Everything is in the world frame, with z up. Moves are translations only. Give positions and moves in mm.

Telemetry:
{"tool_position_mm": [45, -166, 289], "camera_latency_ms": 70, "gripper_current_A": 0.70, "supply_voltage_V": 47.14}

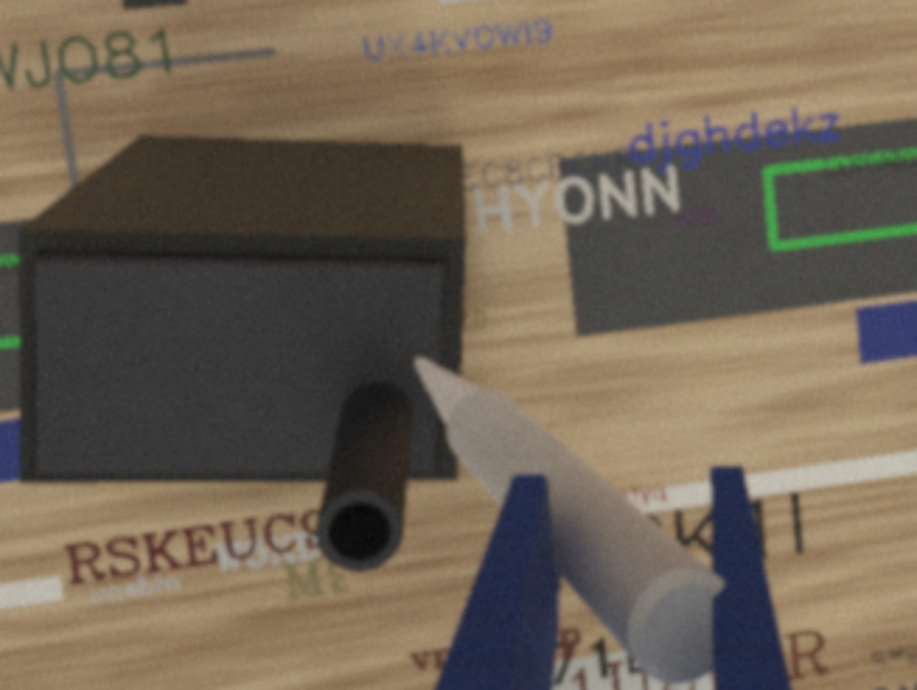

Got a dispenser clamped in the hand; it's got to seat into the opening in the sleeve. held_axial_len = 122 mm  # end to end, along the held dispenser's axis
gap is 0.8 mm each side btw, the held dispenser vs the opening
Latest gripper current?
0.70 A
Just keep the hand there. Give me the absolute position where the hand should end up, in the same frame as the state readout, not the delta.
[45, -166, 289]
